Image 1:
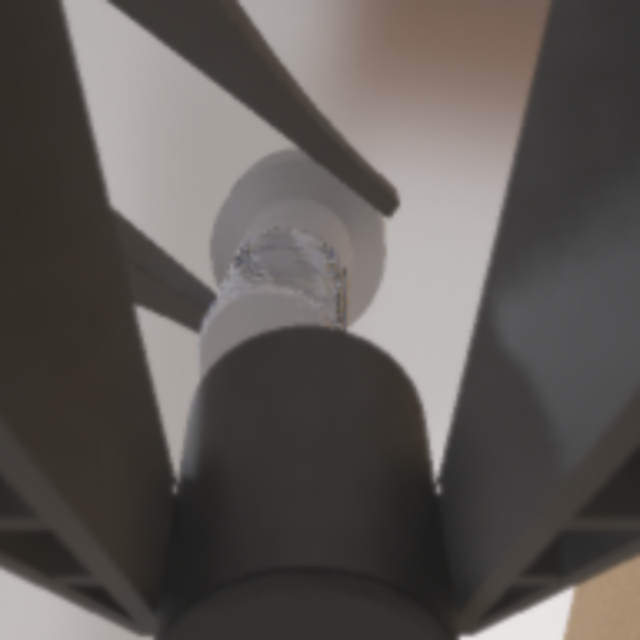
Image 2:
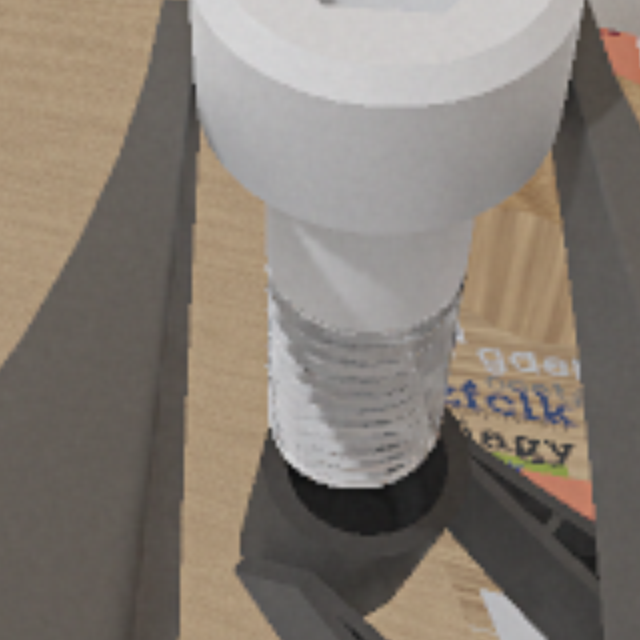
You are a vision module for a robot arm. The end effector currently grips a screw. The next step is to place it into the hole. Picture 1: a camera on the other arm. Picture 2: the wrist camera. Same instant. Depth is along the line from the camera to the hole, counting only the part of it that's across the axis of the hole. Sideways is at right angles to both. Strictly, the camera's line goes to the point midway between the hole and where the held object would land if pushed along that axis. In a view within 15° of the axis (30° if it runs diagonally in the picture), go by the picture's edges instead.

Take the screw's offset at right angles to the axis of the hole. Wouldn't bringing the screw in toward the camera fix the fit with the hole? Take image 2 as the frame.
No
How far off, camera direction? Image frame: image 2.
4 mm too close to the camera.
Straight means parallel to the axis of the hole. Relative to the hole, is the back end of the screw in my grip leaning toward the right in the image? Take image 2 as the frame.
No
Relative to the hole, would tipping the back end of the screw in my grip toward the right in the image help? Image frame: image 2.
Yes
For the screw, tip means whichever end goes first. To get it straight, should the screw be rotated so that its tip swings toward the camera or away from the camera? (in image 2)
Away from the camera
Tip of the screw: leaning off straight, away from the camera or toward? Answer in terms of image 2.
Toward
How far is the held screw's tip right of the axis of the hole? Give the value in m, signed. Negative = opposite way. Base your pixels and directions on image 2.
-0.004
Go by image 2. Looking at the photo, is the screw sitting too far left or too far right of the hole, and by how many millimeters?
Too far left, 4 mm
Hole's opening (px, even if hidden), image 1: (306, 437)
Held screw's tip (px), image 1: (268, 362)
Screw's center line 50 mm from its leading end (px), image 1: (294, 268)
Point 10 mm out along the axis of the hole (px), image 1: (306, 394)
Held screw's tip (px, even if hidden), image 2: (354, 419)
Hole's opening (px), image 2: (367, 461)
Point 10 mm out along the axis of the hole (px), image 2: (379, 436)
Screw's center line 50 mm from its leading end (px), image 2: (374, 154)
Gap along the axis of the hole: 0.023 m
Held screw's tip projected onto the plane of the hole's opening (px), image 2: (329, 477)
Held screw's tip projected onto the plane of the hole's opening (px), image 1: (263, 456)
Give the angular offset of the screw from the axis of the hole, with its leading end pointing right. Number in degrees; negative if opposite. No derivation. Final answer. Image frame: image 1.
-3.7
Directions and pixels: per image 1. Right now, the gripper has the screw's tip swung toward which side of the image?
Left
